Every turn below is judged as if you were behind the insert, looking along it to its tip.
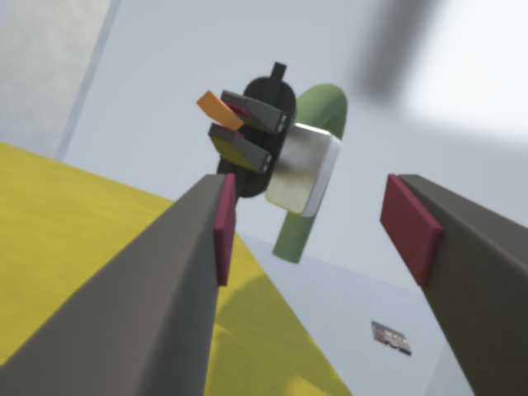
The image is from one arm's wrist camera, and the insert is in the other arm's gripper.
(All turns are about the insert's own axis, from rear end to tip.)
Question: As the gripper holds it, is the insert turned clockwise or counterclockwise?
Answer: Counterclockwise

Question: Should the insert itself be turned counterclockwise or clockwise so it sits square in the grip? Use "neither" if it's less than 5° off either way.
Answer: Clockwise
